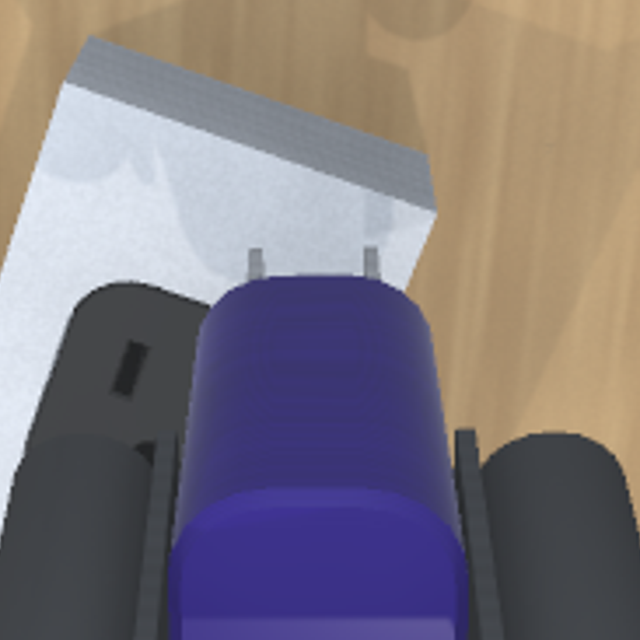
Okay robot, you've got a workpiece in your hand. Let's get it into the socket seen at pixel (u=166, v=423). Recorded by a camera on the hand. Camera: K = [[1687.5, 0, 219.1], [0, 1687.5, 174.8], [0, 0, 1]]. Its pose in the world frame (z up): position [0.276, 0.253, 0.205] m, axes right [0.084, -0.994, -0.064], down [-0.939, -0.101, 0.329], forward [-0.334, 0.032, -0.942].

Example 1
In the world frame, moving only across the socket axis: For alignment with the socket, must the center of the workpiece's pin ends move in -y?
No
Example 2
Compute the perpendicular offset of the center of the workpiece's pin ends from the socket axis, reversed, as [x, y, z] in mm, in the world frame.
[-20.4, 16.0, 0.0]
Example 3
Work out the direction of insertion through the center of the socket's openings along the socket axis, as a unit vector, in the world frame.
[0.00, 0.00, -1.00]
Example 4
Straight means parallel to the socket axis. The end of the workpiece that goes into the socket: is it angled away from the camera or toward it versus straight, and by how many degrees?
Toward the camera, 2°
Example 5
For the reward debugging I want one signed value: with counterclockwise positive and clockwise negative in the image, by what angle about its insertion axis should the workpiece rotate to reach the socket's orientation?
-21°
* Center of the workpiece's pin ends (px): (314, 312)
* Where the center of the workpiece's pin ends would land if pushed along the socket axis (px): (314, 283)
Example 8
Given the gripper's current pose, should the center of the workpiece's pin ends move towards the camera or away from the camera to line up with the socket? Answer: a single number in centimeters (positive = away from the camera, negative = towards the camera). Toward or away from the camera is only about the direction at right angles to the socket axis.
+2.1
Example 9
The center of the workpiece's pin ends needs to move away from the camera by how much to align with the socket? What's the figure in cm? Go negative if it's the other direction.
+2.1
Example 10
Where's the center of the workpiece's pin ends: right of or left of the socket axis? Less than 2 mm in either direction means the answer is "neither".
Right
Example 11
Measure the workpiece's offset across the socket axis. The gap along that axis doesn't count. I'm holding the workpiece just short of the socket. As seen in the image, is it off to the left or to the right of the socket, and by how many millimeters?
To the right, 16 mm
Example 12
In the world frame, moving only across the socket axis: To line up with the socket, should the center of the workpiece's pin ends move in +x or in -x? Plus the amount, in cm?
-x, 2.0 cm
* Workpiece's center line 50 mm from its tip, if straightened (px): (307, 551)
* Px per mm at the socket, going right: 8.2
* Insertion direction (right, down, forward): [0.06, -0.33, 0.94]
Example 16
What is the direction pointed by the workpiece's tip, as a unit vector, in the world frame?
[0.04, 0.02, -1.00]
